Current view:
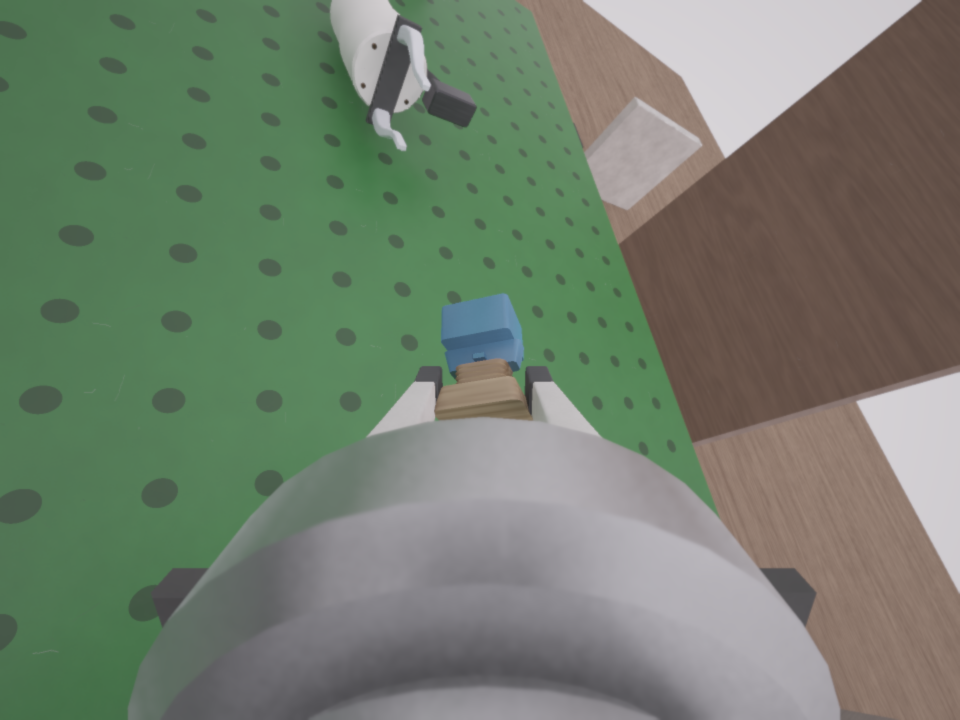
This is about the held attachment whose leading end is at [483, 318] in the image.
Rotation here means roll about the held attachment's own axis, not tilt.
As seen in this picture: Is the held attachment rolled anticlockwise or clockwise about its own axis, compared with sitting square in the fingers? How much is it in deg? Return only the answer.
anticlockwise, 17°
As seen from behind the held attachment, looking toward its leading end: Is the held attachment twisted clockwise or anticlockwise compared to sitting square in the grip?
anticlockwise
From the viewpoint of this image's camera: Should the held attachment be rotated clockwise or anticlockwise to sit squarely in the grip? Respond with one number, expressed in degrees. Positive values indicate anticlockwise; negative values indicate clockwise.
-17
